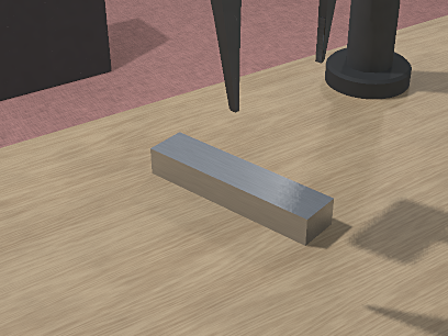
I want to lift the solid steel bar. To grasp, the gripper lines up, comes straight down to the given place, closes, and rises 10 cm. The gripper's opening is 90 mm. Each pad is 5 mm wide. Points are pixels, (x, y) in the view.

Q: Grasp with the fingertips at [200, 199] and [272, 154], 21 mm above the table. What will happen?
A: It's held firmly, and lifts cleanly.
